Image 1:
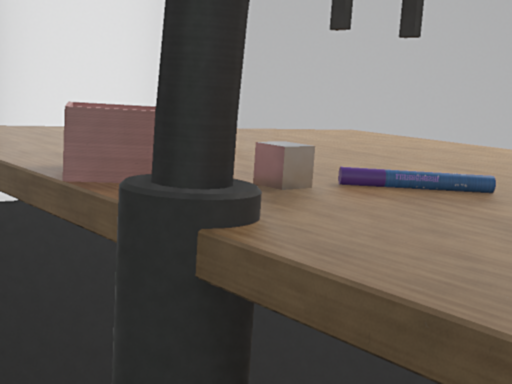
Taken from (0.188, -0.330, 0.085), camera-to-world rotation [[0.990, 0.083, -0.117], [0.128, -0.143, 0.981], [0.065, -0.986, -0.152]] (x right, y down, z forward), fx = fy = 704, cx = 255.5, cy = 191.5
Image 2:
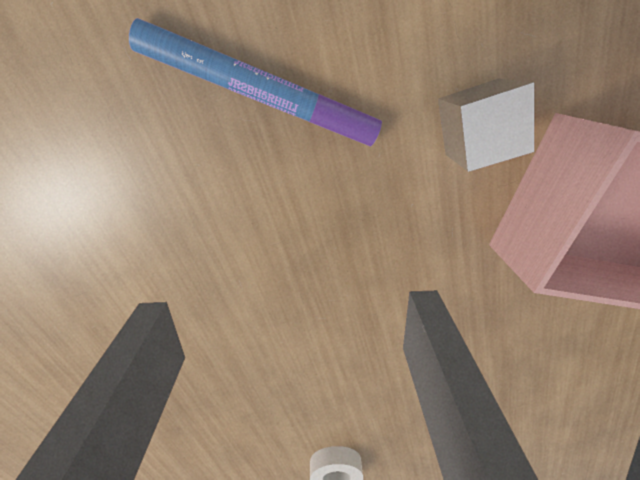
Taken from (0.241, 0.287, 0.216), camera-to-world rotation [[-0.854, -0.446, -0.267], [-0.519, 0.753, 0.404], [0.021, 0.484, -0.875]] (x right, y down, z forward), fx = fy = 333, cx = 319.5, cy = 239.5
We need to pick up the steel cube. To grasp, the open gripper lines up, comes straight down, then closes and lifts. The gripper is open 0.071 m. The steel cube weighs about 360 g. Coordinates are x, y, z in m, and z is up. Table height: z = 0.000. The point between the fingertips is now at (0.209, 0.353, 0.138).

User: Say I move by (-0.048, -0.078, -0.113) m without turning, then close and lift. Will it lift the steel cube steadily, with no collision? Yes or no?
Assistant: No
